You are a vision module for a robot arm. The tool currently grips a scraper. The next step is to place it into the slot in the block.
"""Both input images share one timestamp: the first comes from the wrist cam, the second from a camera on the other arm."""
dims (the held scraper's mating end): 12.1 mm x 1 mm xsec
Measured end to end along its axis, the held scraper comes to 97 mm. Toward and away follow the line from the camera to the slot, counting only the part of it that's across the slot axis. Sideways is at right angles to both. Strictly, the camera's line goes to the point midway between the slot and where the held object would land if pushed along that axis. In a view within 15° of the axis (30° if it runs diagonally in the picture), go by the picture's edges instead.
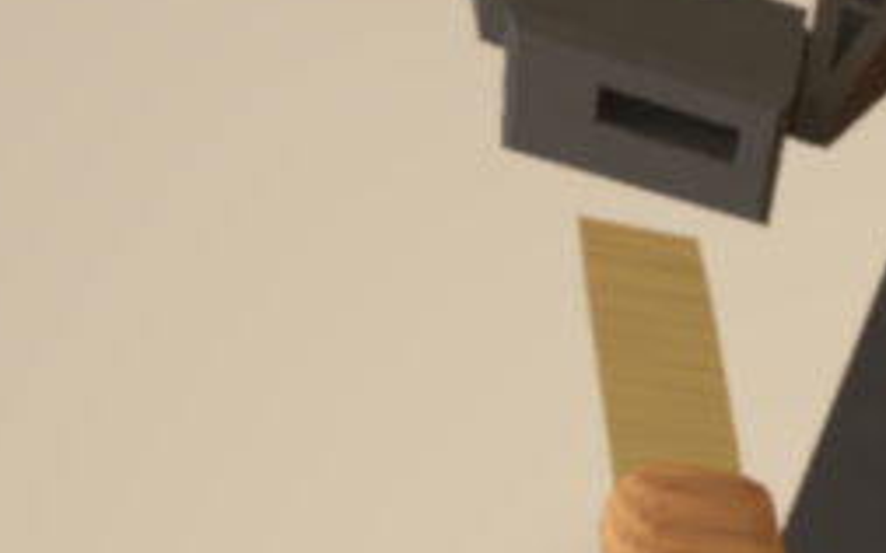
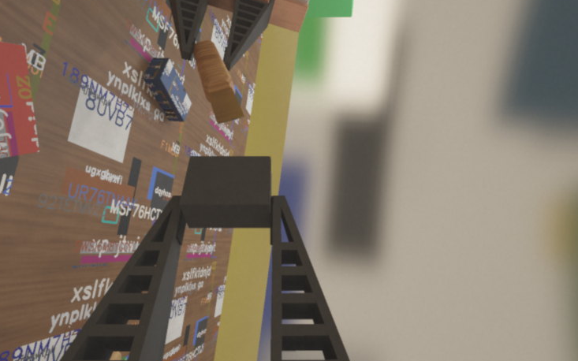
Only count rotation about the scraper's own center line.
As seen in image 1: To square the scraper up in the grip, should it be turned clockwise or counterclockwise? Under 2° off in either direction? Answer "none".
Counterclockwise
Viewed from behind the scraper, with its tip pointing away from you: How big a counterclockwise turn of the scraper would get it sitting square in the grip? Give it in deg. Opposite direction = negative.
25
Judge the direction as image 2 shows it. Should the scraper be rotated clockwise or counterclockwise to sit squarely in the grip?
Clockwise
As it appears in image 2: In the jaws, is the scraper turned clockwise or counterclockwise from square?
Counterclockwise
